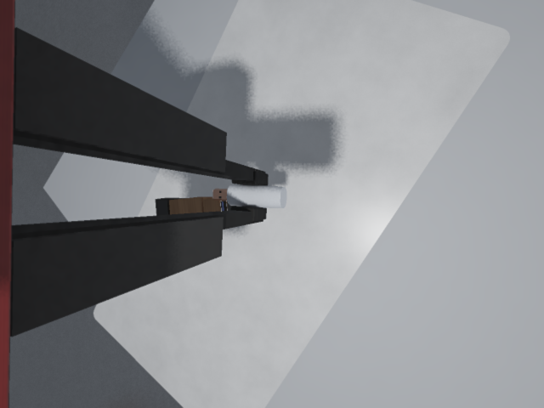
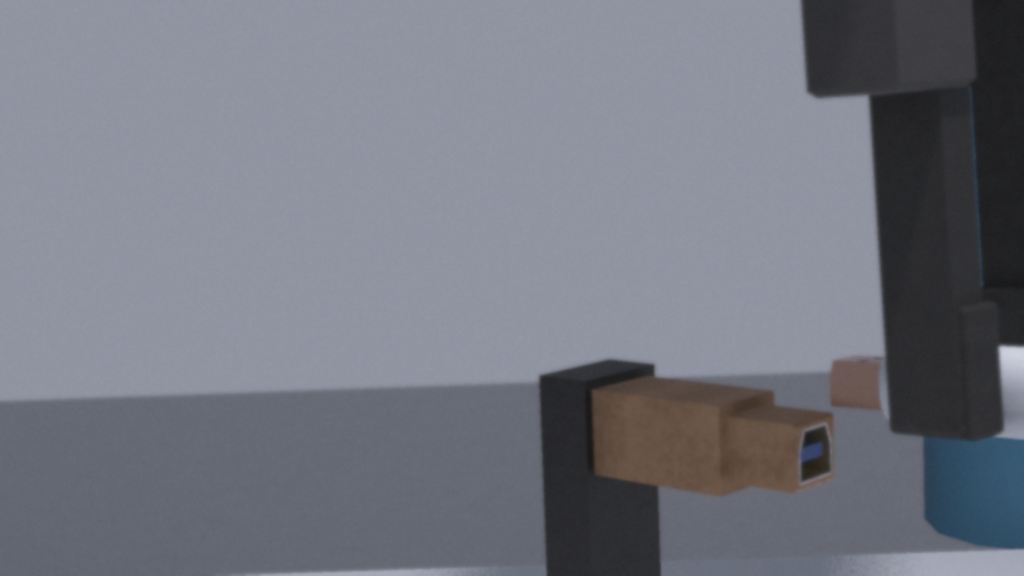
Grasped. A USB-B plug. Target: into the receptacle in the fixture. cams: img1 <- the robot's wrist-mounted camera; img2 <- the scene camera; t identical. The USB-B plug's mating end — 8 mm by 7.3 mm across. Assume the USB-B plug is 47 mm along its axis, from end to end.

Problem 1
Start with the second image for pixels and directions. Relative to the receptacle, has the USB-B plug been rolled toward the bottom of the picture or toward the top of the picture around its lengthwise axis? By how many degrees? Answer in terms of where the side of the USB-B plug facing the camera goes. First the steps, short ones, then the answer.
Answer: Across its tip, its midline runs from (843, 357) to (846, 402)
Matched to the receptacle, that would run from (843, 357) to (846, 402)
So it's rolled about 0°
So: 0 degrees
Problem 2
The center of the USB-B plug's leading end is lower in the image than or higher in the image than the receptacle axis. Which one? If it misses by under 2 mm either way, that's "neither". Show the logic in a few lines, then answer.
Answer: Tip at (844, 379), receptacle at (815, 452)
Gap along the axis ≈ 0.7 mm
Pushed straight in, it lands at (840, 379)
Its miss has a component of 75.9 px toward the top of the picture
Scale that way ≈ 6.22 px/mm
Offset = 75.9 / 6.22 = 12.2 mm
So: Higher
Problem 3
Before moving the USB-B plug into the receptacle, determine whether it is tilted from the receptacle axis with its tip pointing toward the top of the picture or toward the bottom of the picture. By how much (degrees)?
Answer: Down, 1 degree
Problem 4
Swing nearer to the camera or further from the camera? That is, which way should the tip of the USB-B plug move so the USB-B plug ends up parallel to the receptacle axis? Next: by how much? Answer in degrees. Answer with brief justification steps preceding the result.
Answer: If it were straight, the USB-B plug would be seen about 59° from end-on
It's seen about 50° from end-on
Its rear end leans 59 - 50 = 9° nearer to the camera, so its tip points further from the camera
So: Nearer, 9 degrees
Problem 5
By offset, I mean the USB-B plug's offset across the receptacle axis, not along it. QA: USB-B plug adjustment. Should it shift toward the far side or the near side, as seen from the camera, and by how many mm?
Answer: Near side, 5.0 mm
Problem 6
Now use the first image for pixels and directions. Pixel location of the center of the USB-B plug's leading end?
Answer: (215, 194)
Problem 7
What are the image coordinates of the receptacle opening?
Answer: (223, 206)
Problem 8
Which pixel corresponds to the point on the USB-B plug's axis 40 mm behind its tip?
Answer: (272, 197)
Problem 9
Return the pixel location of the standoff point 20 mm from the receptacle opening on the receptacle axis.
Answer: (250, 203)
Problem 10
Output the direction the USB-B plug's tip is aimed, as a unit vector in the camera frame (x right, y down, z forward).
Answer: [-0.93, -0.05, 0.36]
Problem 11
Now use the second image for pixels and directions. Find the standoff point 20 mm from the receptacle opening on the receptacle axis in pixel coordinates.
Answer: (928, 469)
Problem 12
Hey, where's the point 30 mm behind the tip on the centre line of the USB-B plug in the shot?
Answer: (1003, 391)
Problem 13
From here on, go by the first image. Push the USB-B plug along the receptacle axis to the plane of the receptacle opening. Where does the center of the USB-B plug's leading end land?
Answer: (215, 194)
